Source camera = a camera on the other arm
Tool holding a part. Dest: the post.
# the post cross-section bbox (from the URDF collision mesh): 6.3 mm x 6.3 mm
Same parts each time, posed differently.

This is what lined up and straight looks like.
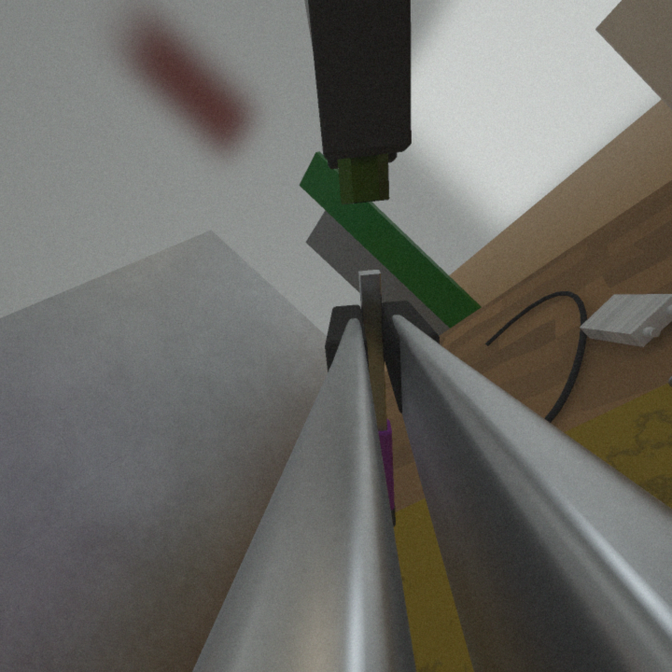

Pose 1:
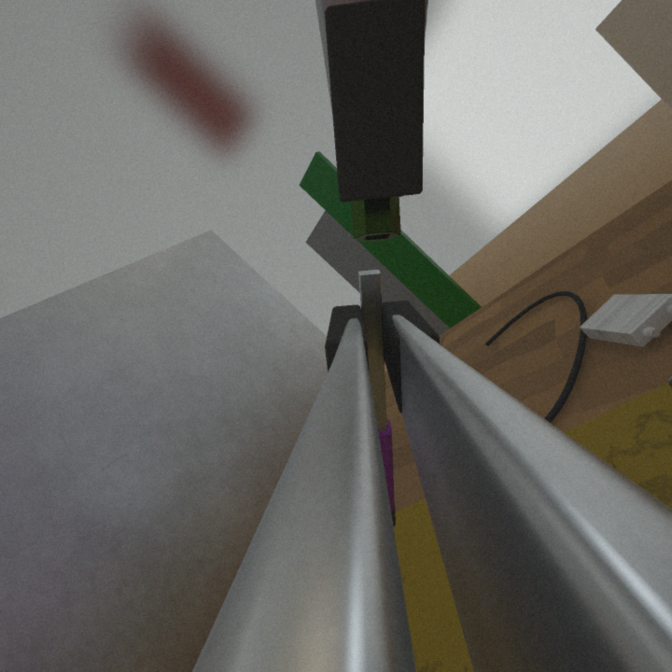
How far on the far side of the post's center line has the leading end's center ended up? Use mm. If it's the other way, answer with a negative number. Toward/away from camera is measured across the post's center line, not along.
-2.1
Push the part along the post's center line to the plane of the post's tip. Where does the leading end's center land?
(378, 273)
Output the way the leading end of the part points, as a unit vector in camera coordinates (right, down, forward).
[0.08, 0.99, 0.11]

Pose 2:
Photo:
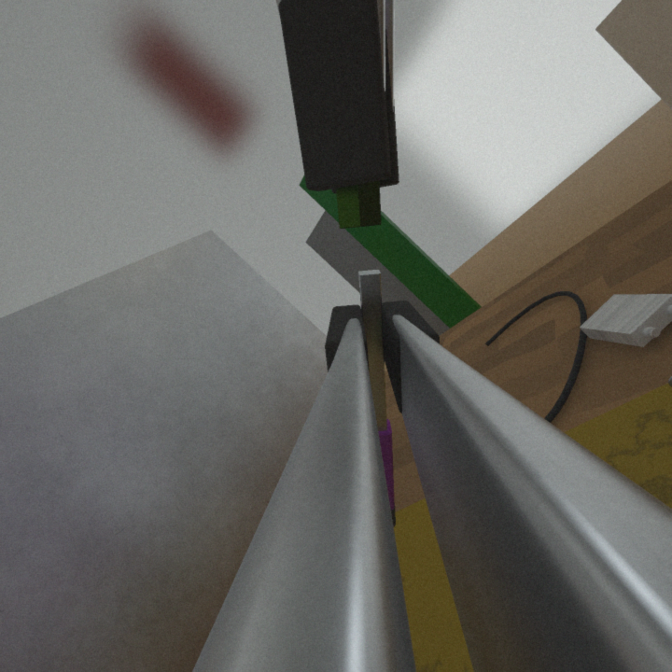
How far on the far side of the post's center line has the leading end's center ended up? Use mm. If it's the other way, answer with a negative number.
0.0
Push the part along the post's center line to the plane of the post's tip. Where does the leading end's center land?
(363, 272)
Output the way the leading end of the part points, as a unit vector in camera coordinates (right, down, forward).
[0.09, 0.94, 0.33]

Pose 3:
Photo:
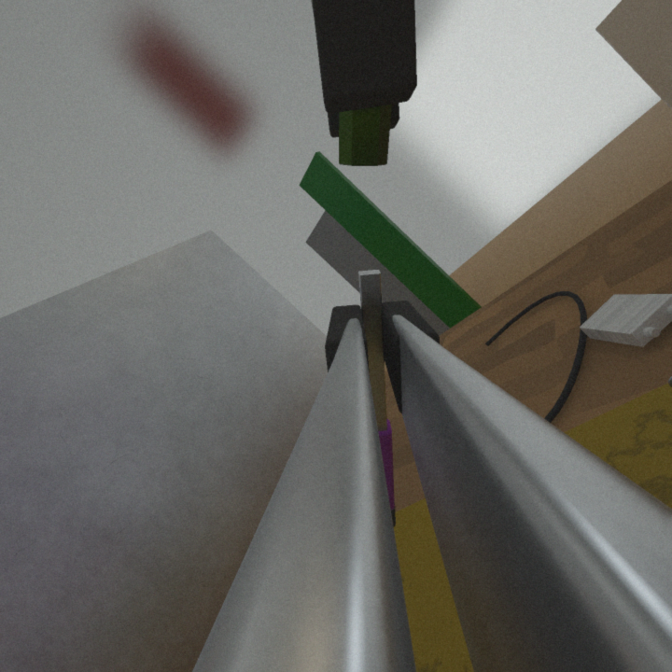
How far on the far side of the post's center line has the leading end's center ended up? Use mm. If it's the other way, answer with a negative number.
3.7
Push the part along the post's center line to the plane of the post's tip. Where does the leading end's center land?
(368, 269)
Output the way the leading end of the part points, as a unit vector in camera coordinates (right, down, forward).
[0.00, 0.85, 0.53]

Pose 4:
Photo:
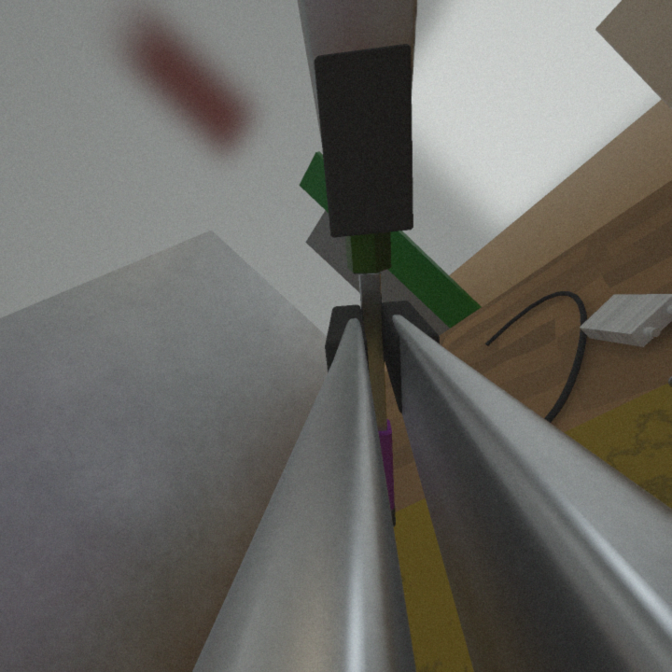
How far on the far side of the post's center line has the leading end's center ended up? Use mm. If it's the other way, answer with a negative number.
0.0
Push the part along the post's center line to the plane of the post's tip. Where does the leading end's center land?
(369, 272)
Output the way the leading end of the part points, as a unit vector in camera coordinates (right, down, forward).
[0.10, 0.89, 0.44]

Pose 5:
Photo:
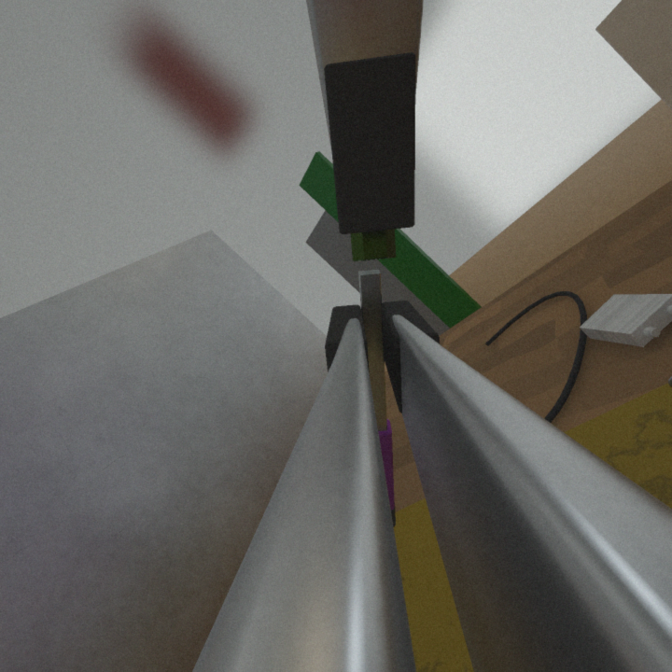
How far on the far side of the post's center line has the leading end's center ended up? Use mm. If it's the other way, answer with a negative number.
4.1
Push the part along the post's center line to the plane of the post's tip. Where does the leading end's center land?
(374, 269)
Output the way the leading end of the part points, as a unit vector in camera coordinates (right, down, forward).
[0.10, 0.97, 0.21]
